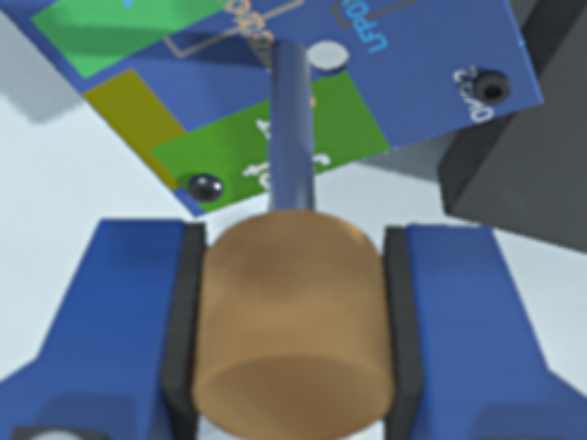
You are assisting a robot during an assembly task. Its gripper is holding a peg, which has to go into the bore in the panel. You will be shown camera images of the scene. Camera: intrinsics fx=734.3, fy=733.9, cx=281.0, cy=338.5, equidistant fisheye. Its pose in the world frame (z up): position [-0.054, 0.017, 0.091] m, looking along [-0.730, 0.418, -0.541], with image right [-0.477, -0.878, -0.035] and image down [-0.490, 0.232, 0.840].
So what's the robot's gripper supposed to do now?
Shift the peg 4.3 mm right. Then push it straight in.
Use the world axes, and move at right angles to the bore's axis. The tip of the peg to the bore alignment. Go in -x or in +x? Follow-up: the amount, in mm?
-x, 2.4 mm
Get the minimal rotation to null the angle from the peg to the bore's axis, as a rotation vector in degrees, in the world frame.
[-2, 0, 0]
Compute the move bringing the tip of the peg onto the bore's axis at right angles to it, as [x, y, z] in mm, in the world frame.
[-2.4, -3.6, 0.0]
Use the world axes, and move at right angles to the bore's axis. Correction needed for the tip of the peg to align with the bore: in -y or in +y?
-y
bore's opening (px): (327, 59)
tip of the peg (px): (290, 57)
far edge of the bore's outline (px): (326, 76)
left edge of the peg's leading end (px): (270, 57)
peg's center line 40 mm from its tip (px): (293, 345)
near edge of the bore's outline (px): (327, 42)
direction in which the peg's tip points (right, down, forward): [0.00, -0.82, 0.57]
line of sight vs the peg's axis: 34°
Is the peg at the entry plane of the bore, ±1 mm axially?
yes
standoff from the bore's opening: 0.2 mm
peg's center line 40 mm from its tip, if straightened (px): (276, 353)
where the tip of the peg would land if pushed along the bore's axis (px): (290, 55)
